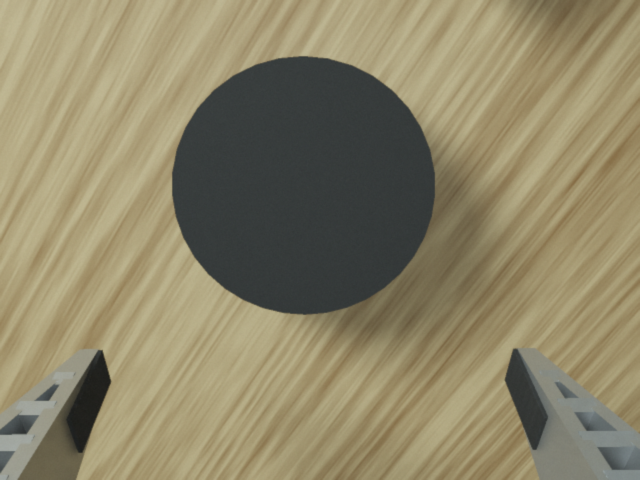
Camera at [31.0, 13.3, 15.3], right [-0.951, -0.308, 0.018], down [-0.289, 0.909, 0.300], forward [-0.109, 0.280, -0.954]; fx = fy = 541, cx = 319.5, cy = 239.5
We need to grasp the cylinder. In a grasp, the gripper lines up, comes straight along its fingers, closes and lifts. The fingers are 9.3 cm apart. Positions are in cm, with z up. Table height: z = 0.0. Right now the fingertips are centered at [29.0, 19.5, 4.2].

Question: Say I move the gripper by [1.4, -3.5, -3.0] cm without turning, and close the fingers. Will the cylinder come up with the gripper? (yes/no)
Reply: yes
